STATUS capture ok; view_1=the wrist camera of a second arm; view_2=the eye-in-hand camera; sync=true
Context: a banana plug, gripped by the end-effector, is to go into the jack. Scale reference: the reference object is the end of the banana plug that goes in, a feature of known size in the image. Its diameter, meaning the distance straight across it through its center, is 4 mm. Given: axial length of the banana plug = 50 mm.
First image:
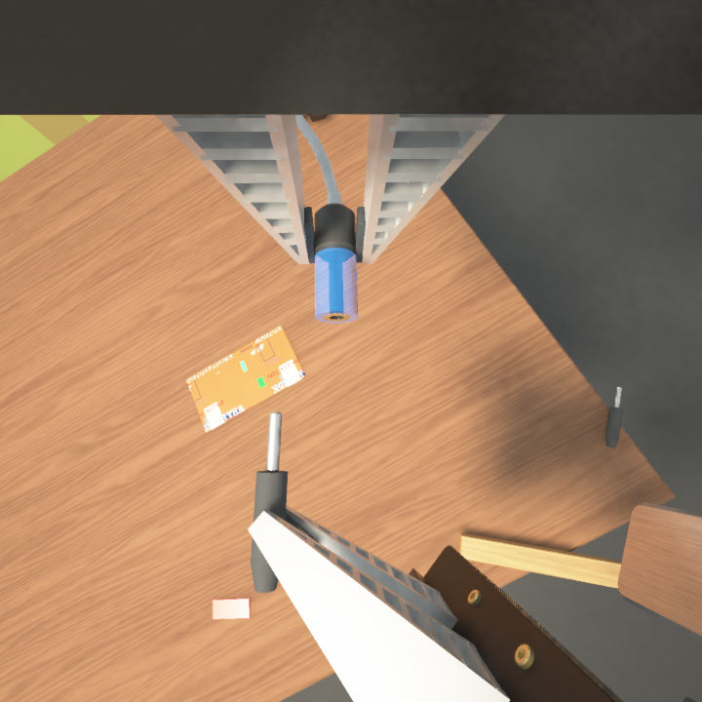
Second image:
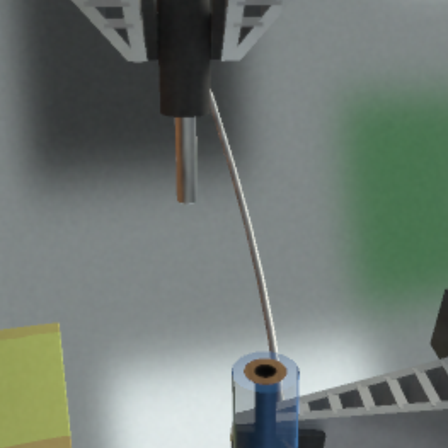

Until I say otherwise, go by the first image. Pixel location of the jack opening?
(336, 317)
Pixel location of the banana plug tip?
(275, 412)
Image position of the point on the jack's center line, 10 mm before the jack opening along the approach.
(337, 350)
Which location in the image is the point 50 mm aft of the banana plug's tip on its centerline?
(265, 588)
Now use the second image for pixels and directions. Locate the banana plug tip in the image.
(187, 202)
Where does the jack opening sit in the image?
(265, 371)
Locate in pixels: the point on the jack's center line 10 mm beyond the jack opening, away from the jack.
(265, 325)
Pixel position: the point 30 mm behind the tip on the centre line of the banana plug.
(184, 46)
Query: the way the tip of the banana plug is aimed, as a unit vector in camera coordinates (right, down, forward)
[0.01, 0.93, 0.36]
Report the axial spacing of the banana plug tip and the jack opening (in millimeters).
27 mm
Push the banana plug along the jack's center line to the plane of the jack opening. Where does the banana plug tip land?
(193, 318)
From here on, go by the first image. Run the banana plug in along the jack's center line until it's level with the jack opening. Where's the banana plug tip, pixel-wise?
(276, 330)
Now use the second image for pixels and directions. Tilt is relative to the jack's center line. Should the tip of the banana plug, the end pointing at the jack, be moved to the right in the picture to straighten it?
Yes
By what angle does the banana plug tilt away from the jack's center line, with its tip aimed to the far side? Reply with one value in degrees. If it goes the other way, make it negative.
-3
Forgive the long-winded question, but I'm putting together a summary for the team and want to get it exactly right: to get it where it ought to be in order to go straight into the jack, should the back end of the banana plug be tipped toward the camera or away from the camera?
Toward
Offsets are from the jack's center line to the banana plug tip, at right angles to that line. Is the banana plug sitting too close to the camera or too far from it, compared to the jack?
Too far
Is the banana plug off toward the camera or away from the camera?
away from the camera
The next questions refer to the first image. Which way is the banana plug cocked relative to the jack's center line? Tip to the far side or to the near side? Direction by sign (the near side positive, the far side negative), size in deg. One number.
-2
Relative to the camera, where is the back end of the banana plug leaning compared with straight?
Toward the camera
